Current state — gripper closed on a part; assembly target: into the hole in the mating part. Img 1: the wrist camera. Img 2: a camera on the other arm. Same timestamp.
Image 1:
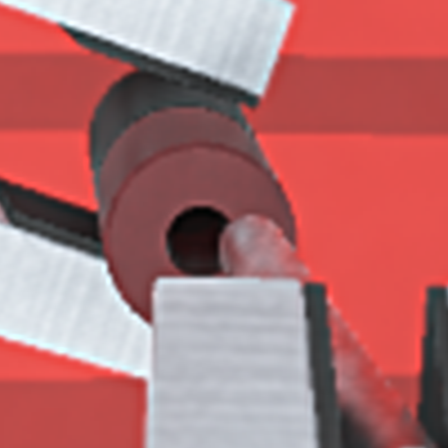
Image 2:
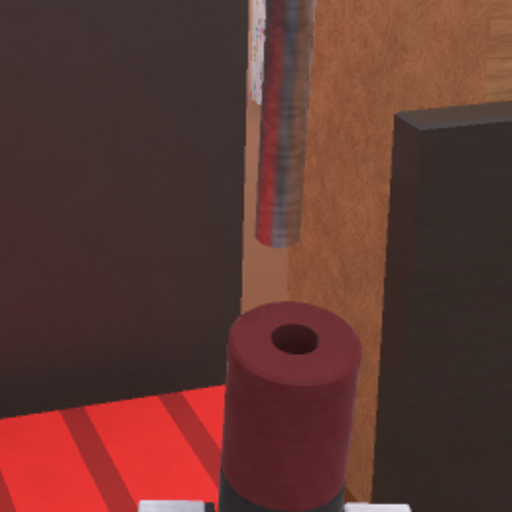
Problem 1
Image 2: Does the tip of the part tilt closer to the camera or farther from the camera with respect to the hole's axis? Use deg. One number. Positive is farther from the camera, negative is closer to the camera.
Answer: -2
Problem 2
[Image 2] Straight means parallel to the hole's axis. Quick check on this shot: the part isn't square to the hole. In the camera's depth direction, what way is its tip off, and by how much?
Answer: Toward the camera, 2°
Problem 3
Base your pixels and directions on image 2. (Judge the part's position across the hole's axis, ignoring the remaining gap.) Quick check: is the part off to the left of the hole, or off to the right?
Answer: It's off to the left.
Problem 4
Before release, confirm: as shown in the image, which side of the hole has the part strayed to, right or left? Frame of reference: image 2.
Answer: Left
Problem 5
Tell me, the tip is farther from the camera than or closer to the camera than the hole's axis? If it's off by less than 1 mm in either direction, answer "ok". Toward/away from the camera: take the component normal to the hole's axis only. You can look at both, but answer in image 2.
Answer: Farther
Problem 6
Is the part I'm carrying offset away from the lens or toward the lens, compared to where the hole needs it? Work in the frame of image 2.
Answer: It's offset away from the lens.
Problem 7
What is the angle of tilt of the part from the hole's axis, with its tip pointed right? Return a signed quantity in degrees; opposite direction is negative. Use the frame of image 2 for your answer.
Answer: 1
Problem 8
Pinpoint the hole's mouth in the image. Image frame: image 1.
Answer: [201, 241]
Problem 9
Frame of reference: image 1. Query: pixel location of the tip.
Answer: [252, 250]
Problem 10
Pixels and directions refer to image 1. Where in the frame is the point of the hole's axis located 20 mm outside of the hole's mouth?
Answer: [222, 305]
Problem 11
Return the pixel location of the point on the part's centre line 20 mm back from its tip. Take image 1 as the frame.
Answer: [296, 319]
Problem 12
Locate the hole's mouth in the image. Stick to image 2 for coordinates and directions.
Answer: [295, 339]
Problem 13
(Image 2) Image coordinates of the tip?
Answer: [277, 236]
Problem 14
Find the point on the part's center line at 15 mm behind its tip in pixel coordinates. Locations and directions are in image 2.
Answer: [285, 96]
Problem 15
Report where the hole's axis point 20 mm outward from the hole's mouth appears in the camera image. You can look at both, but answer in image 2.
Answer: [311, 167]
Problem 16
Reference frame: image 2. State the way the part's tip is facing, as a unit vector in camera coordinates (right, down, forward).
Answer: [0.00, 0.90, 0.43]
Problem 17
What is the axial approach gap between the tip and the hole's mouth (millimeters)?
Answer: 11.0
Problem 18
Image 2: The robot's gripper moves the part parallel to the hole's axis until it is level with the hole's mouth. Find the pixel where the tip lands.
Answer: [270, 326]
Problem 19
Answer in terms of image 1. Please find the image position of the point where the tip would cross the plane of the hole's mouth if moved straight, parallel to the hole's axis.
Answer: [239, 218]
